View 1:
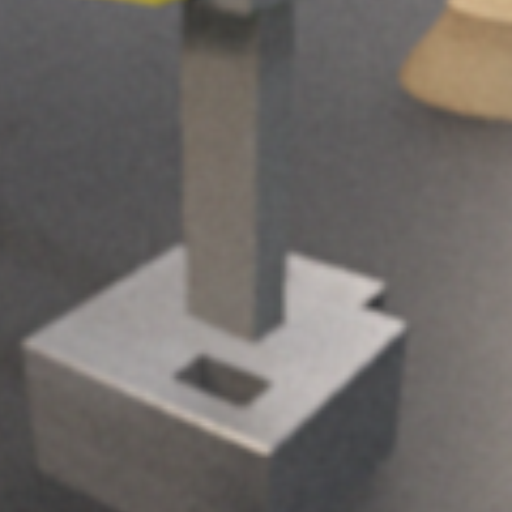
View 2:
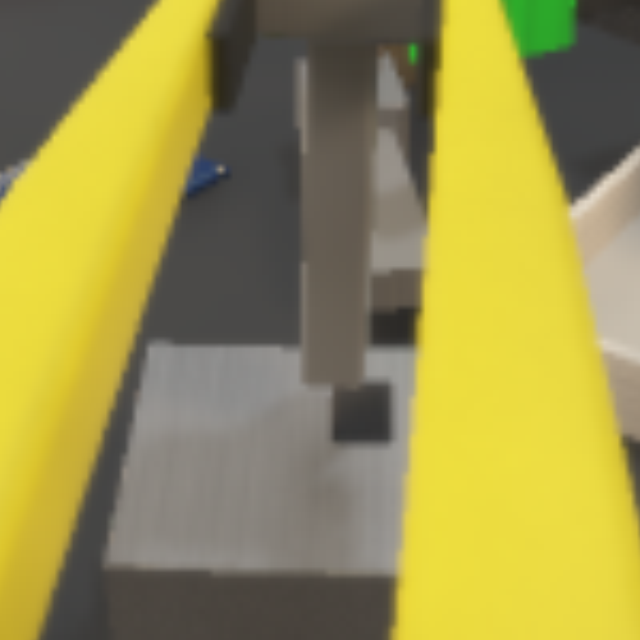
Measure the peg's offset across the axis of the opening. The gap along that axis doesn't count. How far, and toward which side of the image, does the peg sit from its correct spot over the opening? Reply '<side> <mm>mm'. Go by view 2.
left 3.4mm
